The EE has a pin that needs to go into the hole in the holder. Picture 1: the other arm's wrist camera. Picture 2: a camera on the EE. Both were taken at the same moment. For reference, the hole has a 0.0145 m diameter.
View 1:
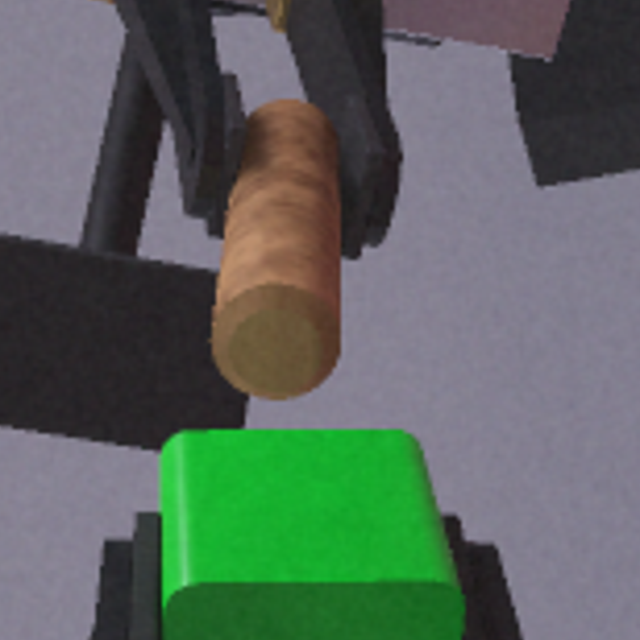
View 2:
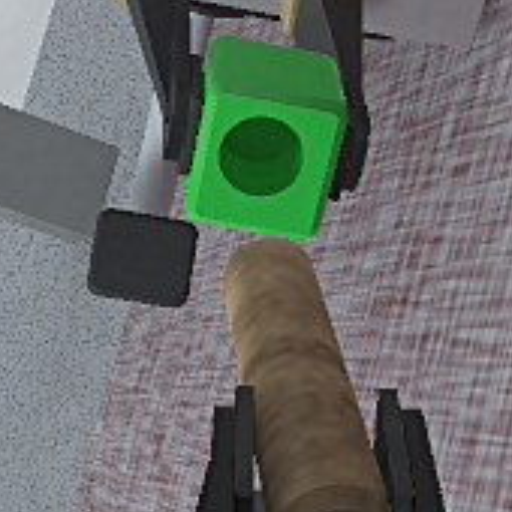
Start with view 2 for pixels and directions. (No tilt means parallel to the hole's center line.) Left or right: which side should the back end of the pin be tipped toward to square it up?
Left

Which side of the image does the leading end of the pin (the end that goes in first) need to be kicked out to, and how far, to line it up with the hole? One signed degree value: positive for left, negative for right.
-5.3°

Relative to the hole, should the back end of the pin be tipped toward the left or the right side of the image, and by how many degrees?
Toward the left side, 5.3 degrees

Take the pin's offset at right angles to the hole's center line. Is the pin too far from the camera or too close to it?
Too far from the camera, by 7 mm.

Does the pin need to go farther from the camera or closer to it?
Closer to the camera, by 7 mm.

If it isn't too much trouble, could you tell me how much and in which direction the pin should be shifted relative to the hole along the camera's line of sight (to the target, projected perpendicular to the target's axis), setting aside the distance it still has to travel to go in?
7 mm toward the camera
